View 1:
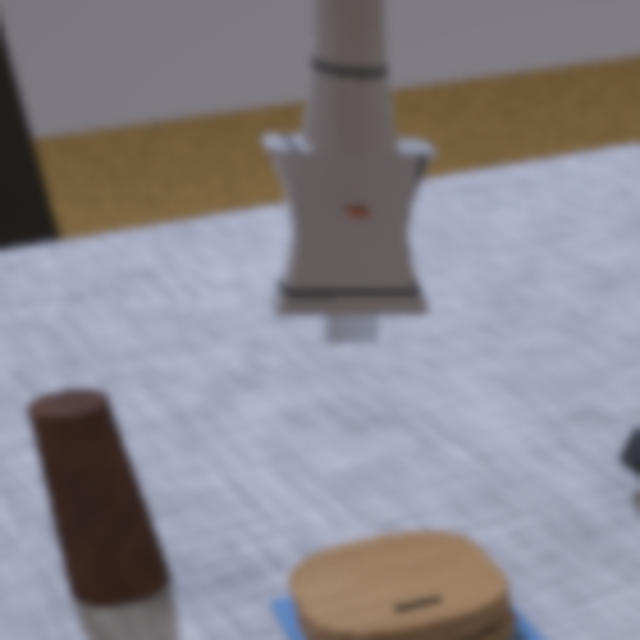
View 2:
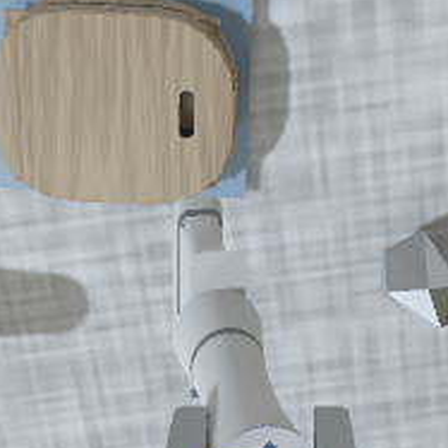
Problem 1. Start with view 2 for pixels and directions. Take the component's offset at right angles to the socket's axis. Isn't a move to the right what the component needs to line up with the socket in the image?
No
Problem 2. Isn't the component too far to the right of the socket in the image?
Yes
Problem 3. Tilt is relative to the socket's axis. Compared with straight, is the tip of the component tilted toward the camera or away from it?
The tip is tilted 9° away from the camera.
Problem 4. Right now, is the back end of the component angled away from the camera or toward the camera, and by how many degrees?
Toward the camera, 9 degrees
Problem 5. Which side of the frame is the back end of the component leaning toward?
Right
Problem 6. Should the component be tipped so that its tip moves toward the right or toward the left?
Its tip should move toward the right.
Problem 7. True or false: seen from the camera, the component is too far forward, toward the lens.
False
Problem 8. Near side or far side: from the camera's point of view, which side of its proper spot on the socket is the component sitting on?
Far side
